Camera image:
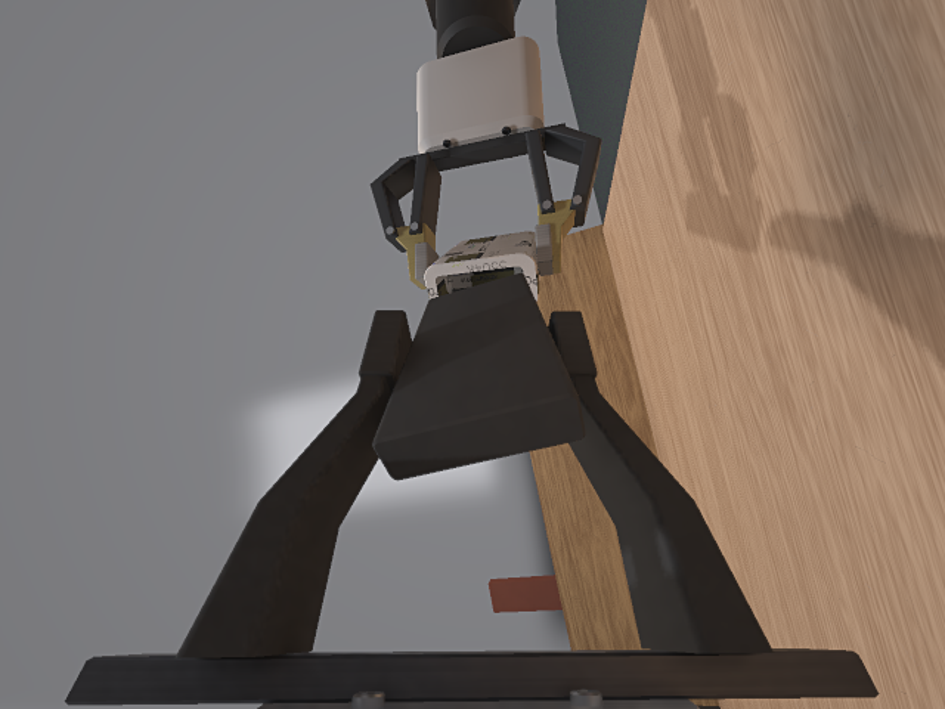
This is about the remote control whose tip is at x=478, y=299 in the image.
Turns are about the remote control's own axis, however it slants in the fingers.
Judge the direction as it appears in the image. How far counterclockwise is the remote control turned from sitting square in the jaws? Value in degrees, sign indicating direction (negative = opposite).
16.7
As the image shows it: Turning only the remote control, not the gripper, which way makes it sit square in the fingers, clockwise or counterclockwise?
Clockwise
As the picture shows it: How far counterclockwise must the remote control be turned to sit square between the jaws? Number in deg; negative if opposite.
-16.7
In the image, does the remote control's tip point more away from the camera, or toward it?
Away
